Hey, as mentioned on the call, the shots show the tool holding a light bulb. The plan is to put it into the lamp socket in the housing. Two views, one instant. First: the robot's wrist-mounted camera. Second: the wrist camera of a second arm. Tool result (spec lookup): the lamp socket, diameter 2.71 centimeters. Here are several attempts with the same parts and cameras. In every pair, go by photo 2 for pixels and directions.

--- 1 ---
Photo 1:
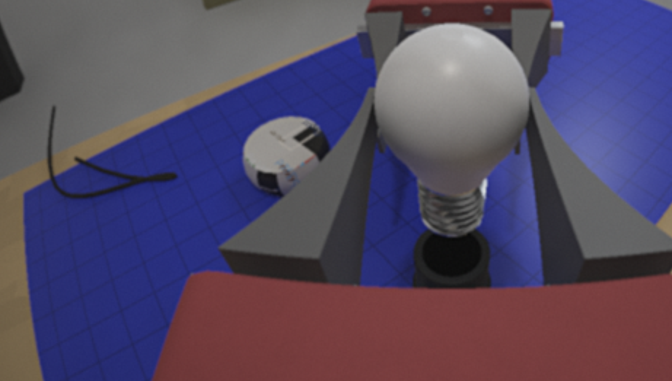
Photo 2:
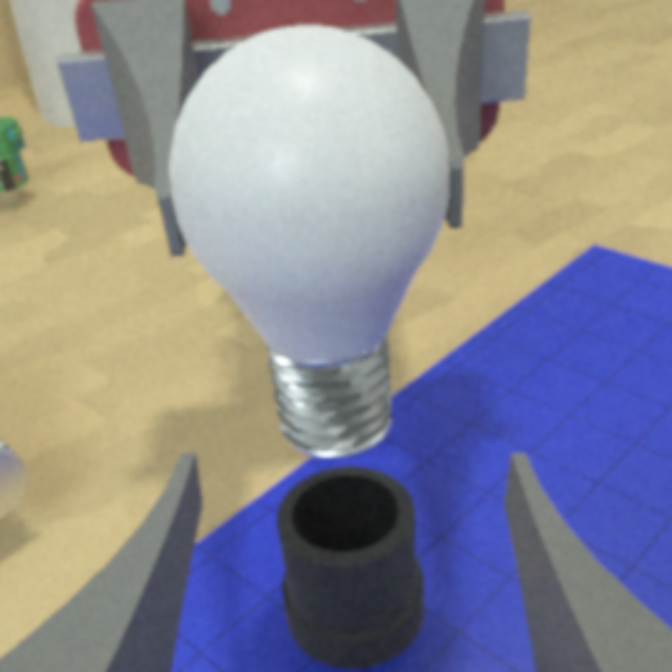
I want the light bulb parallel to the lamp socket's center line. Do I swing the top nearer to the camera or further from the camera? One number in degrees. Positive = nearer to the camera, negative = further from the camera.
0

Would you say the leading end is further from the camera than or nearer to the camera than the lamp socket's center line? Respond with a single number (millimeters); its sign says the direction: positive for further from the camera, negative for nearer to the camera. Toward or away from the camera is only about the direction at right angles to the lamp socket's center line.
0.0

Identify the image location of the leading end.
(336, 423)

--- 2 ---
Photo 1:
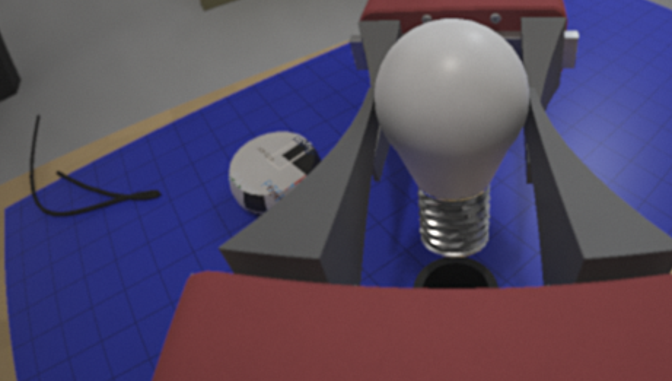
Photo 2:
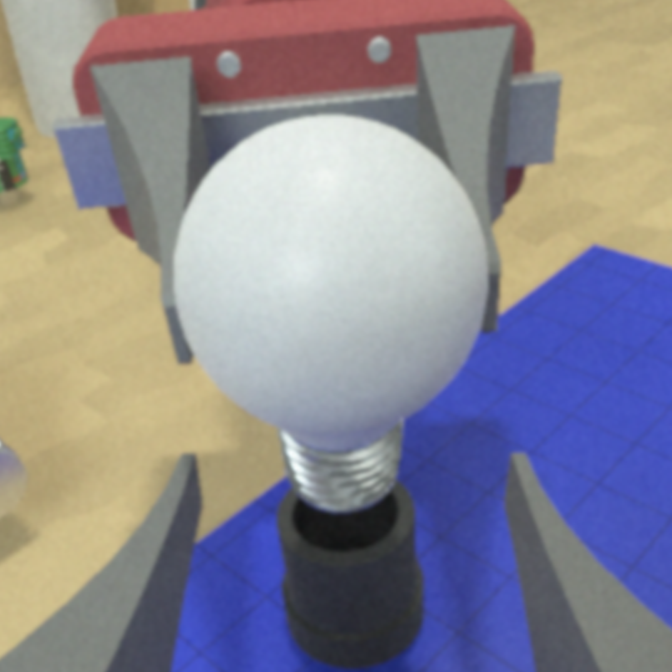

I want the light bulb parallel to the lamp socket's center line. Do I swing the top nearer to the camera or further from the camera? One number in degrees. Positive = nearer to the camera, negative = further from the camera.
-17

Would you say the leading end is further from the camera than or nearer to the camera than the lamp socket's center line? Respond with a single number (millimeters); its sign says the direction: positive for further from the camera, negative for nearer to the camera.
-9.2

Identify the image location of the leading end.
(342, 463)

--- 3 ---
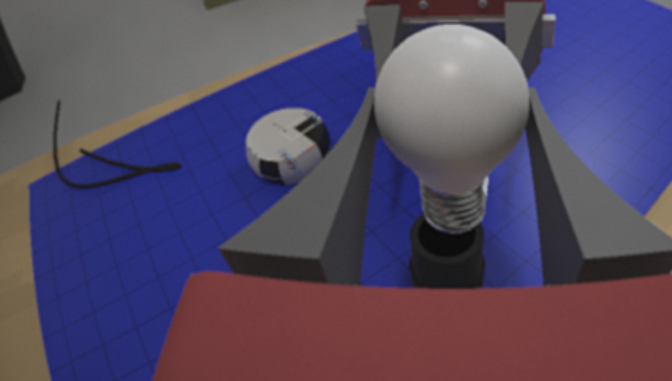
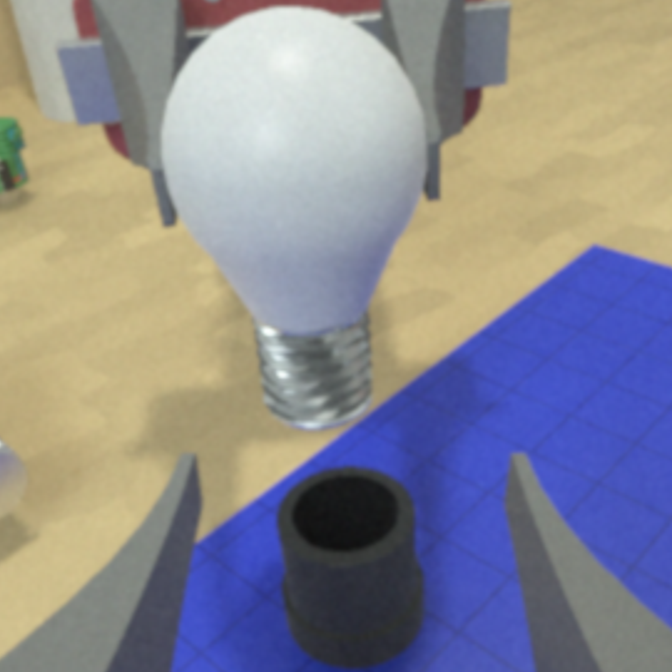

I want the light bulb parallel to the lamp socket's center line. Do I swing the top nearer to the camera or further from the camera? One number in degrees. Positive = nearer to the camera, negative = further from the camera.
+2

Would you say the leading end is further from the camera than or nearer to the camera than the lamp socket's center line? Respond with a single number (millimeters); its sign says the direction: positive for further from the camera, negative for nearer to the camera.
+9.0

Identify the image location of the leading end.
(319, 399)
